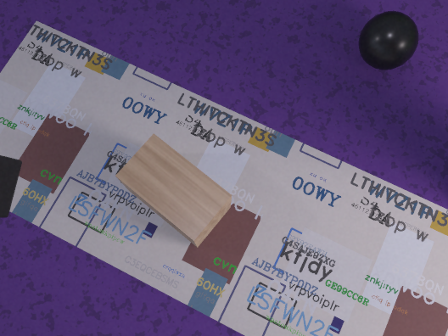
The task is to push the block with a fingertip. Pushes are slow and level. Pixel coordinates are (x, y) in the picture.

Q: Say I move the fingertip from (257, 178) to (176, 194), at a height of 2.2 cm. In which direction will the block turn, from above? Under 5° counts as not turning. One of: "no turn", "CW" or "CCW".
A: CW
